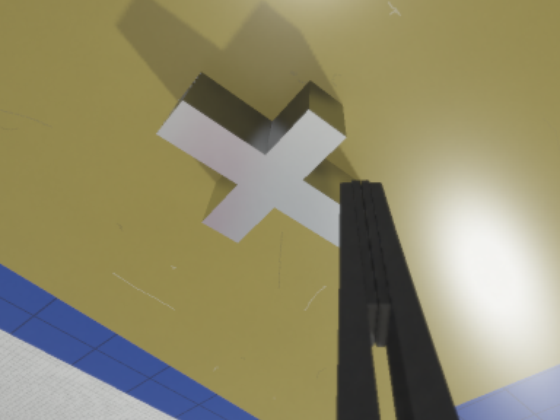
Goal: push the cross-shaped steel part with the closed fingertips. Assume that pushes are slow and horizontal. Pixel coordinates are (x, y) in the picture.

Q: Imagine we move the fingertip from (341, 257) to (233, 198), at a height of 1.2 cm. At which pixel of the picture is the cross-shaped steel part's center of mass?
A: (273, 162)

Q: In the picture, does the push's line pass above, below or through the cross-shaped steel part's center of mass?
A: Below it

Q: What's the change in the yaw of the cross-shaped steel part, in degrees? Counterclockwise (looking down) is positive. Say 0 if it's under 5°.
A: -25
